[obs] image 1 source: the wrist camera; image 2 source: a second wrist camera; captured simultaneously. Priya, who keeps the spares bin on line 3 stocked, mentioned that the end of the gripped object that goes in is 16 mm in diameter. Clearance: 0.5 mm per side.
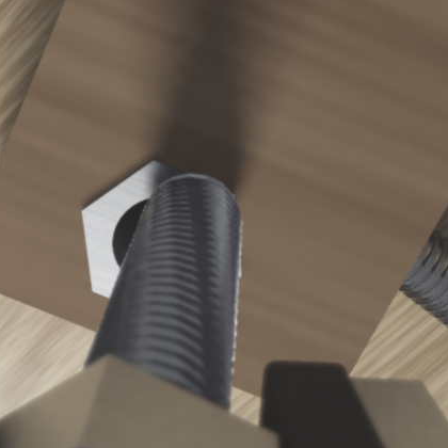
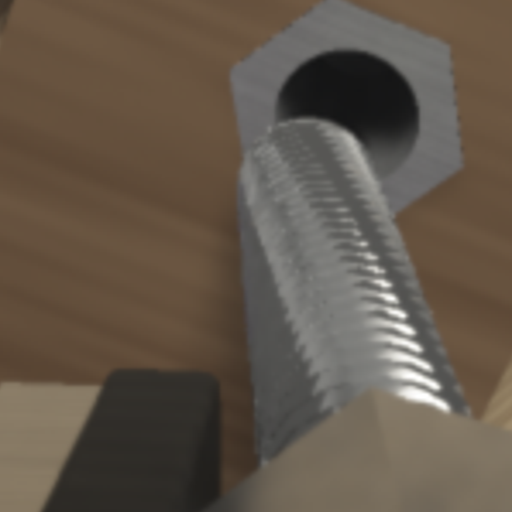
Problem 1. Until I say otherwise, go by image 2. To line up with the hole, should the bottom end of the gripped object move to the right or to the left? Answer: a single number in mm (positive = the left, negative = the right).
-3.1
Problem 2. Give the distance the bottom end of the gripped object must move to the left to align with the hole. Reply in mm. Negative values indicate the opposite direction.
-3.1
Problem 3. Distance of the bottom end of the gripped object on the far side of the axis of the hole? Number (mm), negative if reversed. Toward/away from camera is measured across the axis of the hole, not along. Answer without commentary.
7.0
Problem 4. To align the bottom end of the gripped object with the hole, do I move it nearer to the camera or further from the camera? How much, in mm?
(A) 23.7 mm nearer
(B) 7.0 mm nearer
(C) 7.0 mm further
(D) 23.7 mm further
B
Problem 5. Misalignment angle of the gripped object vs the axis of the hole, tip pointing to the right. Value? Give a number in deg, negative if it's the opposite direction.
-9
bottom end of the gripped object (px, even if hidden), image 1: (192, 217)
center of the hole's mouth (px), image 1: (162, 243)
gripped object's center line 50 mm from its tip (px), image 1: (159, 370)
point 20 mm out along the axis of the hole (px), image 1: (169, 294)
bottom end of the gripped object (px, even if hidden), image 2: (305, 180)
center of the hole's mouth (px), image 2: (347, 119)
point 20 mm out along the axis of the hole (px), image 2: (336, 176)
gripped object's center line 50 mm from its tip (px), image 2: (355, 399)
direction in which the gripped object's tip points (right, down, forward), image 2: [-0.12, -0.28, 0.95]
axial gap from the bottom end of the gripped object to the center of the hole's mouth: 4.0 mm
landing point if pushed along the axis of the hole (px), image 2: (308, 169)
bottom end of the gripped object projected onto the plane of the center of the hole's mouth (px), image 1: (190, 209)
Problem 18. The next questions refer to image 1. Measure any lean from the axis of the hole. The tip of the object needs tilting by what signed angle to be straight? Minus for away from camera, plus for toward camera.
+2°
